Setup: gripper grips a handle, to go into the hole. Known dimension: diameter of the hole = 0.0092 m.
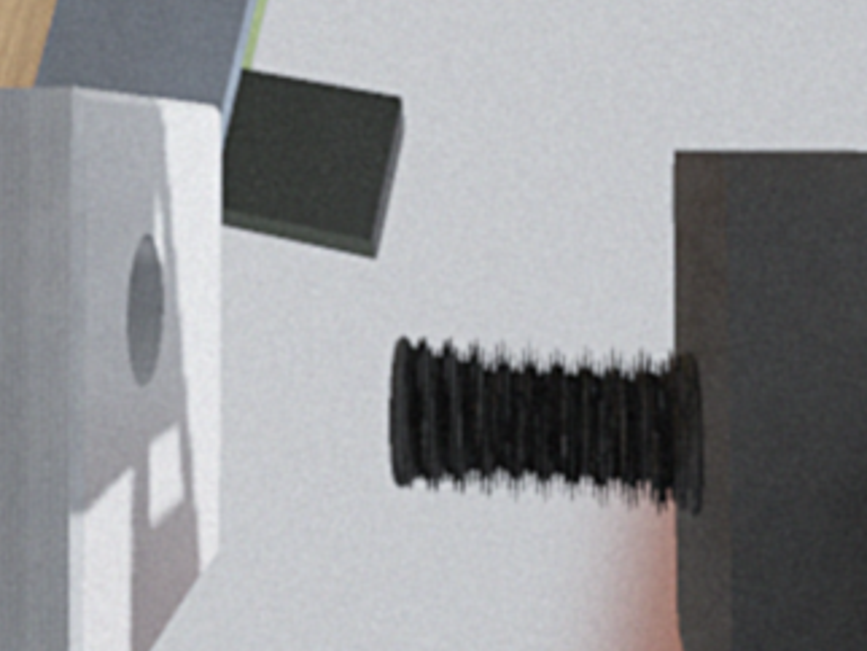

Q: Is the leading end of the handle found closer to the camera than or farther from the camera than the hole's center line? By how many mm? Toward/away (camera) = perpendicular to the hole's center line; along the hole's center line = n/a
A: closer, 6.9 mm
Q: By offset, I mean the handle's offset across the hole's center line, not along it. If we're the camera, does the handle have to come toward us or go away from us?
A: away from us
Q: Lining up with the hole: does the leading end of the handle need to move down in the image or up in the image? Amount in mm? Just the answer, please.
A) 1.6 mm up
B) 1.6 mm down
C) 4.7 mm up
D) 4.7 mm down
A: C
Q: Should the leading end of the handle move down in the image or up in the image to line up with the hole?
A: up
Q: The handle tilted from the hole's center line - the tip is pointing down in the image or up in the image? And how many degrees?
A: 0°
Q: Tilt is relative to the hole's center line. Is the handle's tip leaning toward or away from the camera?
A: It's leaning away from the camera.
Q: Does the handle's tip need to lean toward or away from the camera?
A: It needs to lean toward the camera.
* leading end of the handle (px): (396, 410)
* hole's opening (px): (146, 309)
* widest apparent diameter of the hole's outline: 154 px
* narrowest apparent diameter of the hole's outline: 37 px
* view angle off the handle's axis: 84°
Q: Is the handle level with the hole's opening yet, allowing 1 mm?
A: no
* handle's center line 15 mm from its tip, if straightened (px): (723, 433)
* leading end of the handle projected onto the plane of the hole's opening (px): (112, 390)
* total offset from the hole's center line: 8.4 mm
